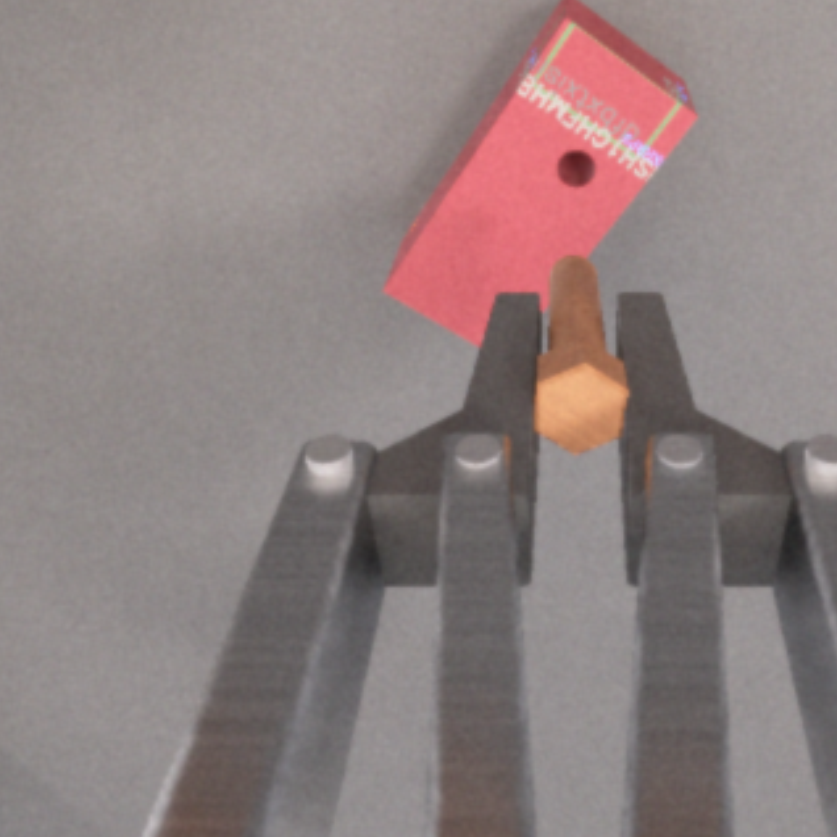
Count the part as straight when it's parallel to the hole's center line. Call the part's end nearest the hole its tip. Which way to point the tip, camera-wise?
Toward the camera.
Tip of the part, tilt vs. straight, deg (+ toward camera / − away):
-9°
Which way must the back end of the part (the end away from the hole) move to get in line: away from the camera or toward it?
Away from the camera
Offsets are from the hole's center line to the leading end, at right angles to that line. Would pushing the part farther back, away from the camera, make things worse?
Yes
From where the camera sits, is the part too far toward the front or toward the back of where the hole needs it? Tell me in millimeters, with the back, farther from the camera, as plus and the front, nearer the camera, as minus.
+1.2 mm
